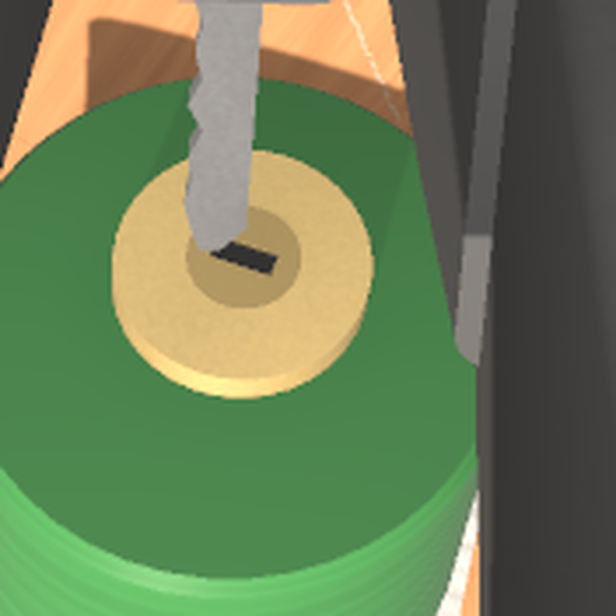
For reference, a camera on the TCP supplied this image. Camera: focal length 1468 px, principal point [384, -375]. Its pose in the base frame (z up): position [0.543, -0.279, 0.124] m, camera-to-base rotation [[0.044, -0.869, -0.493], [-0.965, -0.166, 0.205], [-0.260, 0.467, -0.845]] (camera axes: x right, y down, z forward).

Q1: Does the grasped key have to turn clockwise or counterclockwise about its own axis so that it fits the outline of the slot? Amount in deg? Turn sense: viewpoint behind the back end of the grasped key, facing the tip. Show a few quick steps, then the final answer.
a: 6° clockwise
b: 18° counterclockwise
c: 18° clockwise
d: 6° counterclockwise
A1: Across its tip, its midline runs from [199, 240] to [220, 241]
Matched to the slot, that would run from [200, 238] to [219, 244]
So it's rolled about 18° counterclockwise
Answer: c
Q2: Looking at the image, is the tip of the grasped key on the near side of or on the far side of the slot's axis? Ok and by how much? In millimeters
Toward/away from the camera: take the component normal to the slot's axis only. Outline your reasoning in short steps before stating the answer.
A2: Tip at [210, 241], slot at [244, 255]
Gap along the axis ≈ 21.6 mm
Pushed straight in, it lands at [194, 385]
Its miss has a component of 133.2 px to the near side
Scale that way ≈ 9.26 px/mm
Offset = 133.2 / 9.26 = 14.4 mm
Answer: near side, 14.4 mm
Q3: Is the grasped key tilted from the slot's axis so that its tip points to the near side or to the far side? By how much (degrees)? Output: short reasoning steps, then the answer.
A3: Tip at [210, 241]
20 mm back along its center line: [219, 81]
If it were straight, that would be at [227, 84]
The difference has a component of 1.6 px to the far side
At about 9.72 px/mm, that's 1.6 / 9.72 = 0.2 mm
Its back end leans asin(0.2 / 20) = 1° that way, so its tip points to the near side
Answer: near side, 1°
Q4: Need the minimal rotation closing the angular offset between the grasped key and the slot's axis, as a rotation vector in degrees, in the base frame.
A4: [0, 0, -2]
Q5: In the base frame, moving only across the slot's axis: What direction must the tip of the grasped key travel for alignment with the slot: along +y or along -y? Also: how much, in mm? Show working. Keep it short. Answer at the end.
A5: Move right ≈ 3.4 mm, along [-0.09, -0.96, -0.25]
Move to the far side ≈ 14.4 mm, along [0.02, 0.25, -0.97]
y: 3.4 × -0.96 + 14.4 × 0.25 = 0.3 mm
Answer: +y, 0.3 mm
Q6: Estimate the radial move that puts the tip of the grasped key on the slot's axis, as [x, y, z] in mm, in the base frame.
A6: [0.0, 0.3, -14.8]
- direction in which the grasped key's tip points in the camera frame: [-0.10, 0.86, 0.50]
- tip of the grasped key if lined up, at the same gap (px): [262, 114]
